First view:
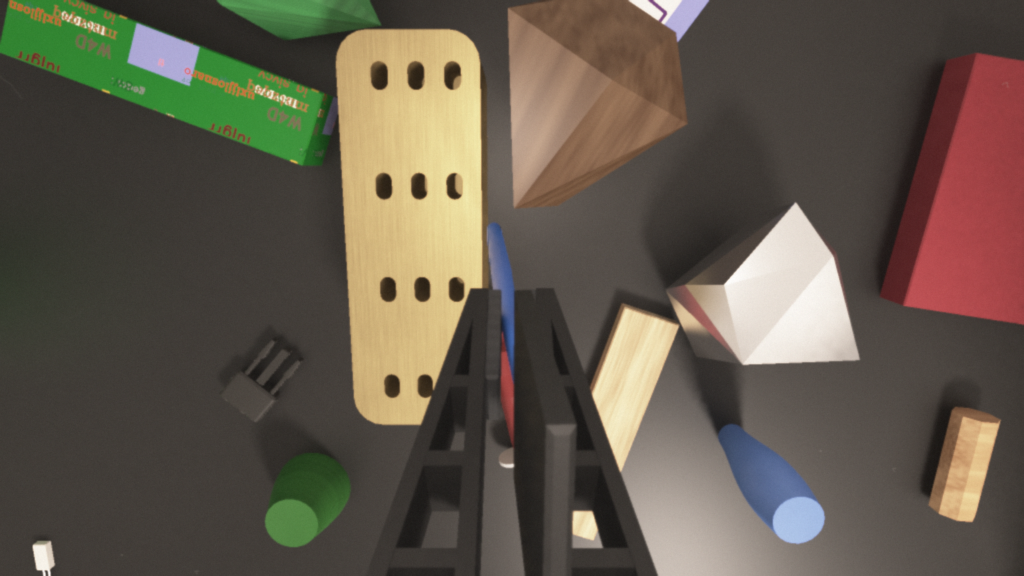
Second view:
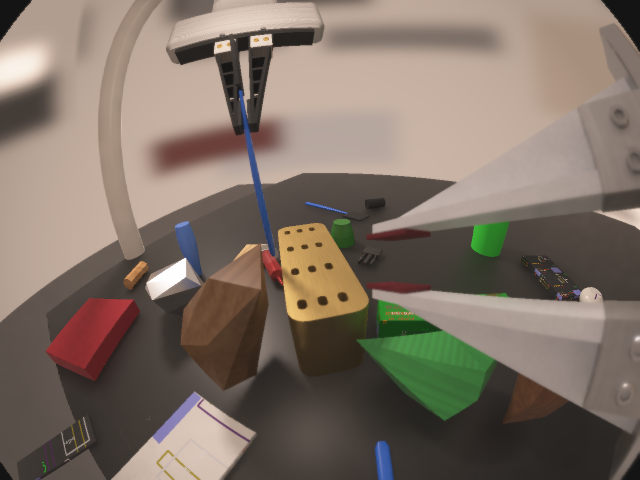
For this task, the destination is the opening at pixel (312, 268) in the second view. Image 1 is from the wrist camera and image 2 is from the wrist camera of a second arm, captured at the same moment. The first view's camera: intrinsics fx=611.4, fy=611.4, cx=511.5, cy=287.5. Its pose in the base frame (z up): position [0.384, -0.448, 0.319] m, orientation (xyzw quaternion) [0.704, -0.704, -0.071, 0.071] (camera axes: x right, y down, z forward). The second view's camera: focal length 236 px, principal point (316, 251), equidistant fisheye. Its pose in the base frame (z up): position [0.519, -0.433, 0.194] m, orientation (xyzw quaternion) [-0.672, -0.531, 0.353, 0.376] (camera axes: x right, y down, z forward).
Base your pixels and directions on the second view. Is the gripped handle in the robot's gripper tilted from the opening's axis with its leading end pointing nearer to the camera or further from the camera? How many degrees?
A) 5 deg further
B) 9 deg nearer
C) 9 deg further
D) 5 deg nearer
D

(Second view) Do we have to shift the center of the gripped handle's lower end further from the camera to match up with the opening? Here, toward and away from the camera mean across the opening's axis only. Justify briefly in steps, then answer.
Leading end at (273, 255), opening at (312, 268)
Gap along the axis ≈ 7.7 mm
Pushed straight in, it lands at (275, 264)
Its miss has a component of 10.1 px further from the camera
Scale that way ≈ 0.7 px/mm
Offset = 10.1 / 0.7 = 14.4 mm
Final answer: No
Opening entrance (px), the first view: (419, 186)
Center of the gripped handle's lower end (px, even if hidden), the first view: (493, 232)
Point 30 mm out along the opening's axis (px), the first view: (404, 189)
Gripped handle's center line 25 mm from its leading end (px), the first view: (496, 248)
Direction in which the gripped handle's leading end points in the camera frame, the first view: [-0.06, -0.28, 0.96]
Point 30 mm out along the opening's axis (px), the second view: (308, 229)
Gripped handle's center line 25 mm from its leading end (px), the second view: (266, 223)
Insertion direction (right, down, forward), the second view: [0.07, 0.88, 0.47]
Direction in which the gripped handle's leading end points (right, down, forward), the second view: [0.15, 0.90, 0.40]
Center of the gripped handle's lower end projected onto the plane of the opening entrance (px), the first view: (494, 229)

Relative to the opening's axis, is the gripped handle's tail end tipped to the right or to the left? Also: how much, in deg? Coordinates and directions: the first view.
4 deg right

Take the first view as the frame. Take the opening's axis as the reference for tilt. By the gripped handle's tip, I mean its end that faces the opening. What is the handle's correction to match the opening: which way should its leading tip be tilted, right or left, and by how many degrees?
Right, 4 degrees

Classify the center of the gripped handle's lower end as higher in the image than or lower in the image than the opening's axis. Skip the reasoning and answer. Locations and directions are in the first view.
Lower

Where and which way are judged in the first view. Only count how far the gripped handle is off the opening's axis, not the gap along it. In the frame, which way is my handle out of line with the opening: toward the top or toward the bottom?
bottom
